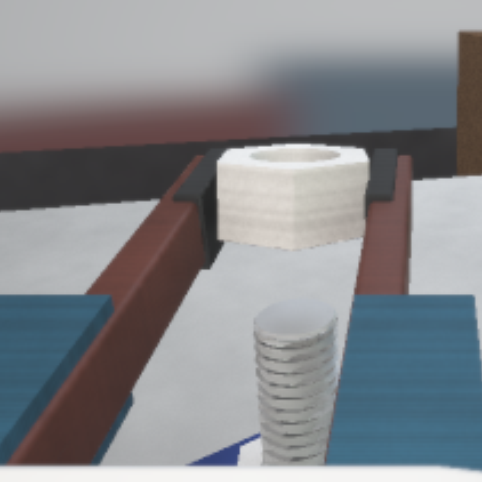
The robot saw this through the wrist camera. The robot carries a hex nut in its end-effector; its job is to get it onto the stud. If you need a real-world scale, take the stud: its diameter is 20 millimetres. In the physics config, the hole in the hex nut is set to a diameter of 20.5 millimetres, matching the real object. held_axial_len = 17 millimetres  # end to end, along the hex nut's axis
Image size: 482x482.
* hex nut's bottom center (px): (296, 227)
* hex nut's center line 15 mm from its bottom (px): (295, 163)

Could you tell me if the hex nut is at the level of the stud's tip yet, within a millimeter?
no
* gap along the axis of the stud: 2.15 cm
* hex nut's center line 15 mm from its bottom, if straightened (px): (293, 164)
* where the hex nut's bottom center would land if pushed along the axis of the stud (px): (300, 313)

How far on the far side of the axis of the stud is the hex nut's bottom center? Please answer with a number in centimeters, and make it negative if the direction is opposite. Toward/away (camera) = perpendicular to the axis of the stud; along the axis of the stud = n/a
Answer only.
0.11

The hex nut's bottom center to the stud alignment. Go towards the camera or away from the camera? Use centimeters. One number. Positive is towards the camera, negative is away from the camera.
0.11

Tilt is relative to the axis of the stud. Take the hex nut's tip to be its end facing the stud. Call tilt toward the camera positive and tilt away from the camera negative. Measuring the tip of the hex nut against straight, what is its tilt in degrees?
+5°

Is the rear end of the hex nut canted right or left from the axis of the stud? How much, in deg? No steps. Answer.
right, 2 degrees

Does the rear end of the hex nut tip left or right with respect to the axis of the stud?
right
